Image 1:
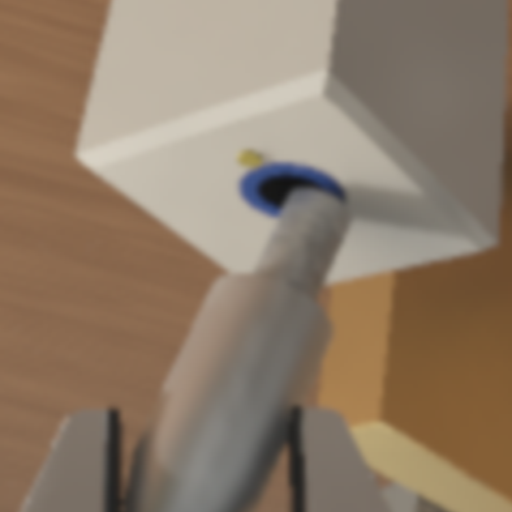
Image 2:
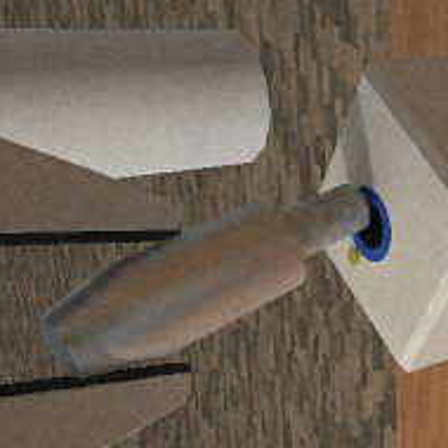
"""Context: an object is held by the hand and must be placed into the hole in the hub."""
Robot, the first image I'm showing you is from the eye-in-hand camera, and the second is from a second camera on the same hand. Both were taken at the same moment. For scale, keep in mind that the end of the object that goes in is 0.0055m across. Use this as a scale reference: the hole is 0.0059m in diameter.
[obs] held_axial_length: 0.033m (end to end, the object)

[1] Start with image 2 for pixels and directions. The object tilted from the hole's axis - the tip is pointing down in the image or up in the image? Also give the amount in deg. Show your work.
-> Tip at (359, 203)
30 mm back along its center line: (94, 331)
If it were straight, that would be at (64, 252)
The difference has a component of 84.4 px down in the image
At about 11.02 px/mm, that's 84.4 / 11.02 = 7.7 mm
Its tail end leans asin(7.7 / 30) = 15° that way, so its tip points up in the image
=> up, 15 degrees
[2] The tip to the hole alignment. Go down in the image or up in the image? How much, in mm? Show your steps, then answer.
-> Tip at (359, 203), hole at (369, 224)
Gap along the axis ≈ 0.6 mm
Pushed straight in, it lands at (364, 202)
Its miss has a component of 22.6 px up in the image
Scale that way ≈ 8.74 px/mm
Offset = 22.6 / 8.74 = 2.6 mm
=> down, 2.6 mm
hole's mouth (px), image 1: (292, 192)
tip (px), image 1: (323, 203)
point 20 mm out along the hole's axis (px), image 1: (261, 415)
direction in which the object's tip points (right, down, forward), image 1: [0.38, -0.87, 0.32]
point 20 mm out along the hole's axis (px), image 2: (191, 257)
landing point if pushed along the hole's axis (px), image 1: (324, 196)
